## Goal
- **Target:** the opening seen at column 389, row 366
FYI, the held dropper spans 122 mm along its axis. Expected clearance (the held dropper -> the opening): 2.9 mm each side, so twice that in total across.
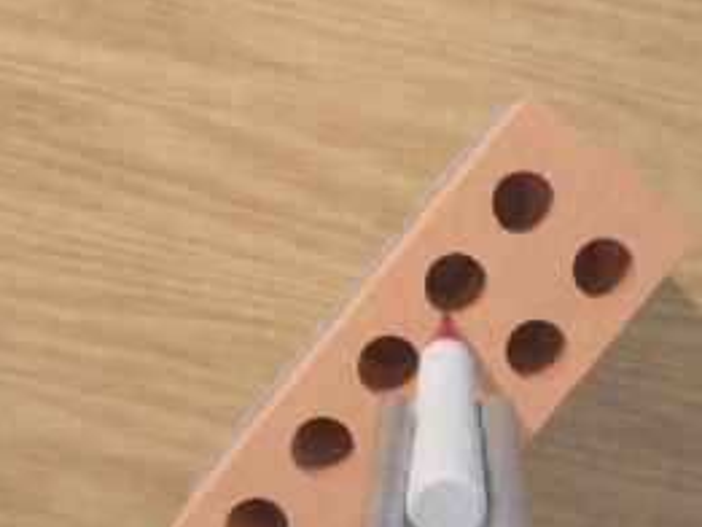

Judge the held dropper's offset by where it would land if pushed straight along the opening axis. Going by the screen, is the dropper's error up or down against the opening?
The error is up on the screen.

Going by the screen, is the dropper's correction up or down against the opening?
The correction is down on the screen.

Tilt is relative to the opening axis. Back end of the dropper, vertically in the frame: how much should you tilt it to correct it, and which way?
5°, up

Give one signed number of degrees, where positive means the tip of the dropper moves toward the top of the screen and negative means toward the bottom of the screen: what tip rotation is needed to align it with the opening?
-5

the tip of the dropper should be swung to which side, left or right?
left

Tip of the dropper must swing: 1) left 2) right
1
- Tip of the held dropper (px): [446, 315]
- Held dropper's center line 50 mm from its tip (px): [446, 368]
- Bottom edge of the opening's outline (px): [389, 398]

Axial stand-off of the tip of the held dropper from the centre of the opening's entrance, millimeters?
Can't tell exactly when looking along the axis: roughly 0 to 4 mm. A side view would settle it.
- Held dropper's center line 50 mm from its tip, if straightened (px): [461, 346]
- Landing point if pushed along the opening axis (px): [446, 314]
